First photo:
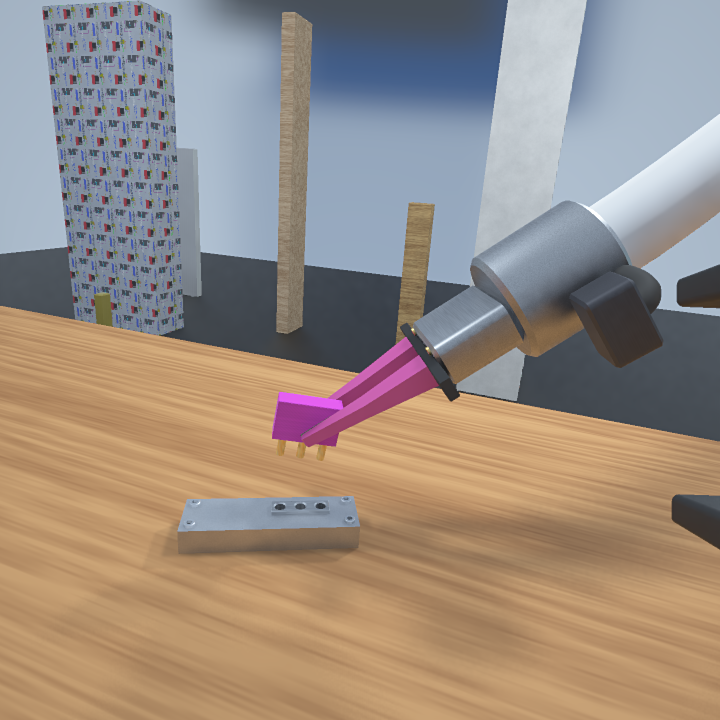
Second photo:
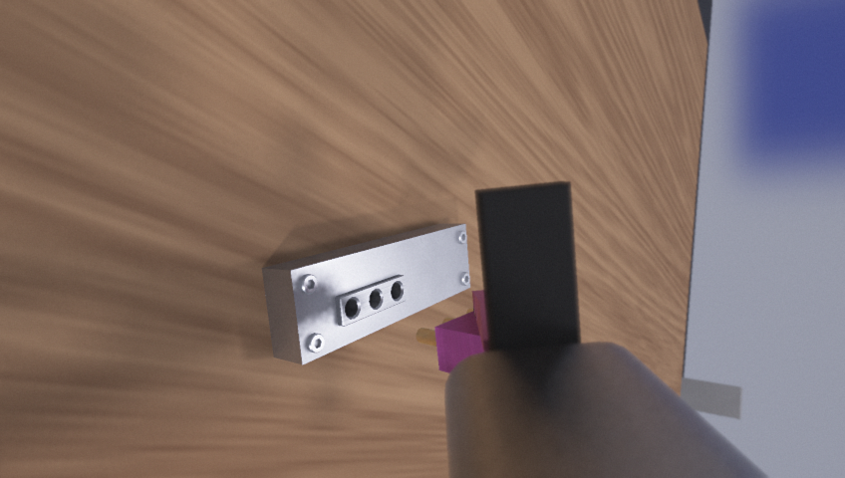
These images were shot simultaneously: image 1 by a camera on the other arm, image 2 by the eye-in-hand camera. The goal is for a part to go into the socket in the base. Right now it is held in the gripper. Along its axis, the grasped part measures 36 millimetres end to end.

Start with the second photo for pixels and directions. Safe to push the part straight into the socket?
No. Tilt the part's back end 8° away from the camera, pivoting on its leading end. Shift the part 5 mm up in the image and 3 mm toward the camera. Then push it straight in.
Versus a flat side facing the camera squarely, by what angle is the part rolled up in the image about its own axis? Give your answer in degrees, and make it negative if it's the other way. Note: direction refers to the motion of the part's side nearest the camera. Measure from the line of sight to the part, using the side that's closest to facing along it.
-23
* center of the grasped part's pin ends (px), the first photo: (300, 456)
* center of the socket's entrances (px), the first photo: (300, 505)
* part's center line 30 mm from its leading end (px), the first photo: (309, 410)
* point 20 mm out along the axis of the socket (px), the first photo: (301, 476)
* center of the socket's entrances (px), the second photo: (376, 299)
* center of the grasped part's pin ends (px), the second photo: (447, 324)
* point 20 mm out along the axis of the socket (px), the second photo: (420, 304)
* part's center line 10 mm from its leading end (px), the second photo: (470, 328)
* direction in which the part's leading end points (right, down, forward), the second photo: [-0.70, -0.02, 0.71]
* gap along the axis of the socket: 30 mm
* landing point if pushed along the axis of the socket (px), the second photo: (379, 314)
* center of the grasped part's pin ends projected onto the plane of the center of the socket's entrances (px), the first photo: (298, 499)
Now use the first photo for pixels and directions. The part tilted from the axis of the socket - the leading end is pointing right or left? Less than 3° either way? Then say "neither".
left
